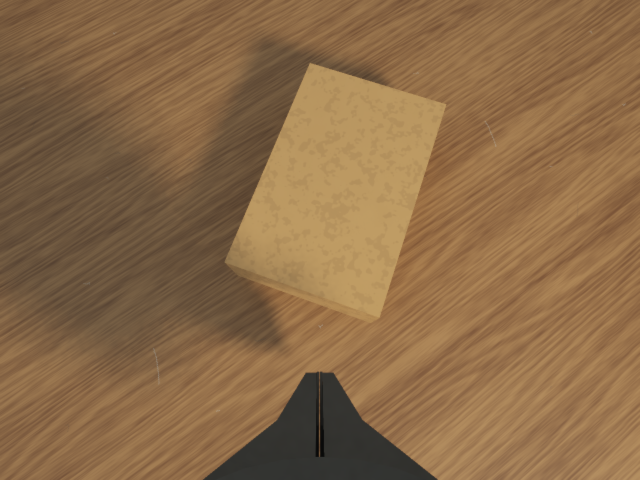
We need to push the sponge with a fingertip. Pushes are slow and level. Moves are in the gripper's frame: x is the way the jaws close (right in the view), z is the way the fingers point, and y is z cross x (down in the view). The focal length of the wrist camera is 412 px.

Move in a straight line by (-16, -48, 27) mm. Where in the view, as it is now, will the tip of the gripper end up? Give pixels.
(282, 252)

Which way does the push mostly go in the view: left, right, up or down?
up

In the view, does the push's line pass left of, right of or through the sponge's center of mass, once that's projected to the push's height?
Left of it

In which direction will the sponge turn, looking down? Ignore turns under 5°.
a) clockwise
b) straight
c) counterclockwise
a
